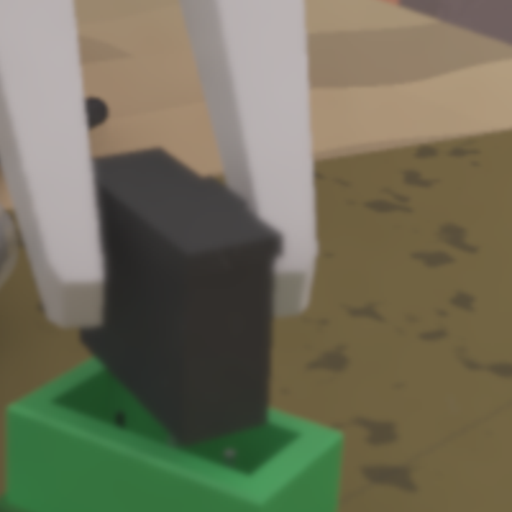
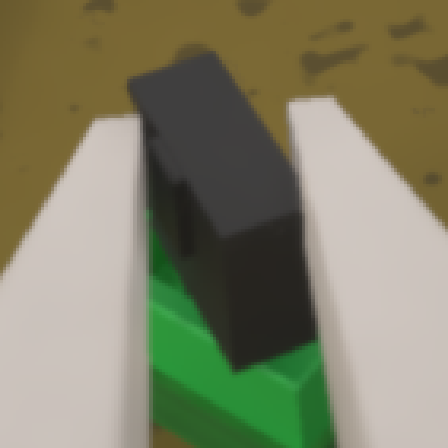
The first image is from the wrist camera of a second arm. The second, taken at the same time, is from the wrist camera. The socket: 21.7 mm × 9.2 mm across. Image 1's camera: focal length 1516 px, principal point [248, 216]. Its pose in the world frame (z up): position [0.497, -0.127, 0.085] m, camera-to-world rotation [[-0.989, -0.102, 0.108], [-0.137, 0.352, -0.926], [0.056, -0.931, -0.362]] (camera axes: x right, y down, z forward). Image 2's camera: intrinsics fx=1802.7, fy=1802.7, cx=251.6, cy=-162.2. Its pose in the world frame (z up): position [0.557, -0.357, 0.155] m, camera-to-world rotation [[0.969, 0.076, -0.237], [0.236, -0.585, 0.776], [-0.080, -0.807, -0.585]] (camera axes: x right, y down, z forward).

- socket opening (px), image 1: [174, 417]
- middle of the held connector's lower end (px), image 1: [169, 383]
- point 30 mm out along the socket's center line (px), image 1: [188, 99]
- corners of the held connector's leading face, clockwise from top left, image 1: [79, 344], [159, 326], [268, 426], [182, 450]
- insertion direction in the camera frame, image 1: [-0.06, 0.93, 0.36]
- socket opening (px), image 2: [228, 272]
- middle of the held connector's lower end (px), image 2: [230, 281]
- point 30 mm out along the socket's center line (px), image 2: [198, 44]
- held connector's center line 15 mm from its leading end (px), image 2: [220, 167]
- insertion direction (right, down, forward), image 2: [0.08, 0.81, 0.58]
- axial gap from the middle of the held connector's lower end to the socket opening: 2.0 mm
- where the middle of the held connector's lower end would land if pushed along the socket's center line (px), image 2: [232, 295]
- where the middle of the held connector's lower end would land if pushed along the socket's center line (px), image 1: [169, 402]
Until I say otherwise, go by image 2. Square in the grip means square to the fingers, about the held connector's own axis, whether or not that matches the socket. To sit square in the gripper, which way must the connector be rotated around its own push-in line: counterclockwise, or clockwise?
It must be rotated clockwise, by 20 degrees.
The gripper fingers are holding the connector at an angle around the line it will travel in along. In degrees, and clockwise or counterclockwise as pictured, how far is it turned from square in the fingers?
20 degrees, counterclockwise
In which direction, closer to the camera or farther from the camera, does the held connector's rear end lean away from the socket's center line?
farther
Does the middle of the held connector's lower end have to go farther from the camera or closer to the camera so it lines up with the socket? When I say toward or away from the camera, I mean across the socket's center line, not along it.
farther
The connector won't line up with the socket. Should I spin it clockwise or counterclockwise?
Spin it 28° counterclockwise.
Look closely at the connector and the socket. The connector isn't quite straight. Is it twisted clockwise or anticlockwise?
clockwise
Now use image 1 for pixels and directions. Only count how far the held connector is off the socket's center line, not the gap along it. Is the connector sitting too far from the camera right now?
Yes
